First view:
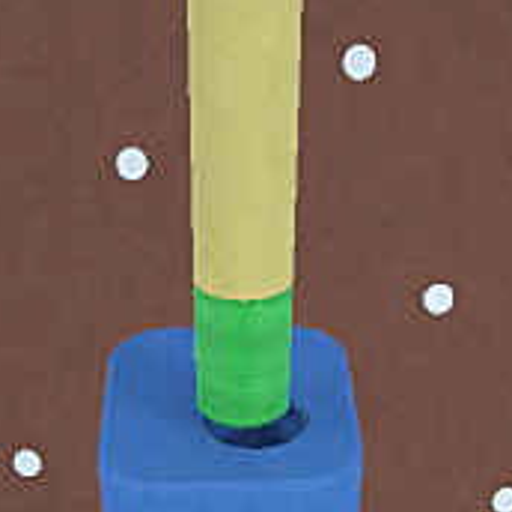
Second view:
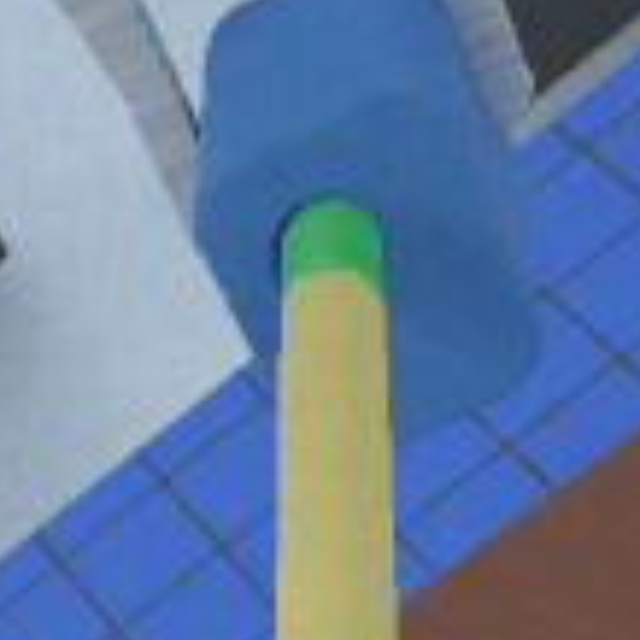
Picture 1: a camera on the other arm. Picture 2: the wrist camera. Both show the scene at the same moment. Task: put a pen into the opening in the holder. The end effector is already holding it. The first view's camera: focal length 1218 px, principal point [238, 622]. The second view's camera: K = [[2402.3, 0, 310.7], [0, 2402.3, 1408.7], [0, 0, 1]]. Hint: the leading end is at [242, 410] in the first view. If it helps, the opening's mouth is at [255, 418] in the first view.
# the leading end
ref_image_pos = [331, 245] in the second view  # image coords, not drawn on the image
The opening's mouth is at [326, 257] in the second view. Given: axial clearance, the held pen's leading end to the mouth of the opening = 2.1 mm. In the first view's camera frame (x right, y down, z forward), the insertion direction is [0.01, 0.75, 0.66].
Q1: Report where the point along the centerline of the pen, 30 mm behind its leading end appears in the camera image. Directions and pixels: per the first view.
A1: [244, 98]

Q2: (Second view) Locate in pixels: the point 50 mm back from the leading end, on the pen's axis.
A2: [335, 552]

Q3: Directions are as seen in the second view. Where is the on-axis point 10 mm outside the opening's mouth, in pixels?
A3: [326, 307]

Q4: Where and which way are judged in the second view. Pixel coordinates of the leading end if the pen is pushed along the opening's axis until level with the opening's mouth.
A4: [331, 235]

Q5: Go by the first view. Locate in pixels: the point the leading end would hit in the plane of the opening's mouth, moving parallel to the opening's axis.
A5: [243, 427]

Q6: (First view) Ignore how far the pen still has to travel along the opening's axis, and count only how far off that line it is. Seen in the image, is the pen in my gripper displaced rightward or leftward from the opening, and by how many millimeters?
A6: Leftward, 1.3 mm

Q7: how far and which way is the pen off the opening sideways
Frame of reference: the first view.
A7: 1.3 mm left

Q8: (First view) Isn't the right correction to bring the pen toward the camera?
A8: No

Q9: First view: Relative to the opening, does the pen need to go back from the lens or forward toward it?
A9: Back from the lens, 1.7 mm.

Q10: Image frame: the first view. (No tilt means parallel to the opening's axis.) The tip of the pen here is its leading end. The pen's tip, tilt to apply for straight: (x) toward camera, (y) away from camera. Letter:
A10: y

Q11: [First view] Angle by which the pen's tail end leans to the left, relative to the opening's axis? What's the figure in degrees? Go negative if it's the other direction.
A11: -1

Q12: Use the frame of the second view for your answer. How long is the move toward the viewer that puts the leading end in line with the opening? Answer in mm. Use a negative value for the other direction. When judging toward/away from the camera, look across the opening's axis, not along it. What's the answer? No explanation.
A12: -2.0

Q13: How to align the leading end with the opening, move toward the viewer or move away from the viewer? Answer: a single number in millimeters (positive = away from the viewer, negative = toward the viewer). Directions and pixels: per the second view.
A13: 2.0
